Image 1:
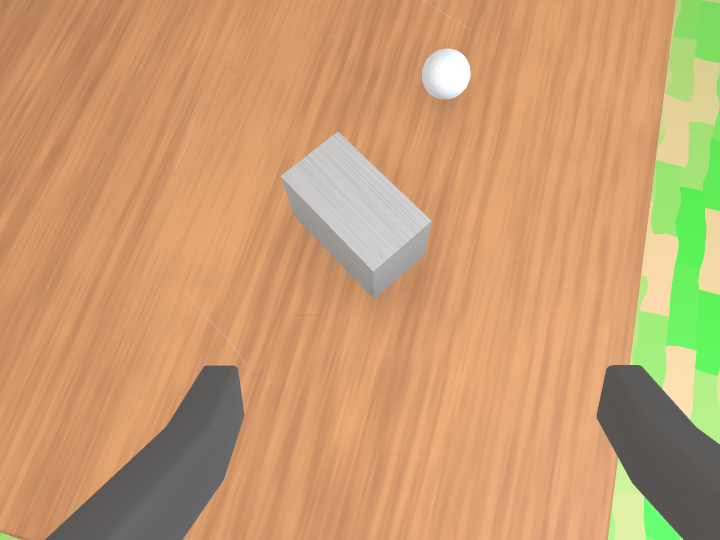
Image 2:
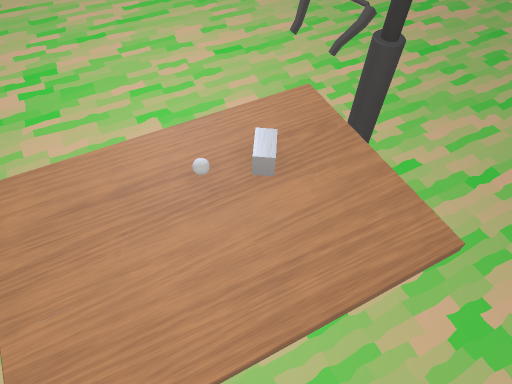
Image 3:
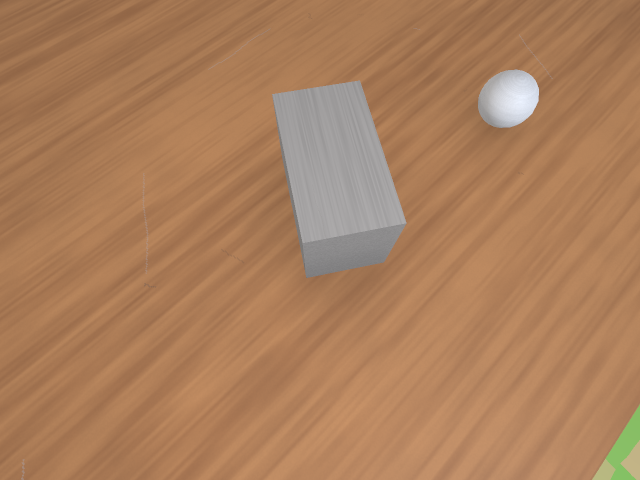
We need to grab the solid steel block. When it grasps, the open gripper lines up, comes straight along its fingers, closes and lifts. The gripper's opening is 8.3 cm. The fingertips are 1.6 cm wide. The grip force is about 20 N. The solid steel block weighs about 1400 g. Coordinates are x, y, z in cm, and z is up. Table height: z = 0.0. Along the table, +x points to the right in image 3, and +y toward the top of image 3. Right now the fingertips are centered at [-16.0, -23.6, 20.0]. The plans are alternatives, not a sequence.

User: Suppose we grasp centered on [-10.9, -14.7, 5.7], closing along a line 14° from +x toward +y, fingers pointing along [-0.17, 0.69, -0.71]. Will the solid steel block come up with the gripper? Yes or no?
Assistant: No

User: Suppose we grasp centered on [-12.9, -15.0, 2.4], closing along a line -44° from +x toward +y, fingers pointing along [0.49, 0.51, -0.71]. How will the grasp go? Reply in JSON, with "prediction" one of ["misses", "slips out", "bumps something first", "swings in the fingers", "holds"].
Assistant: {"prediction": "slips out"}

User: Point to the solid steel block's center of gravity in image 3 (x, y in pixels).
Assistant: [331, 184]

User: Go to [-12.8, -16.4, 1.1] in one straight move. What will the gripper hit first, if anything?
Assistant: Nothing
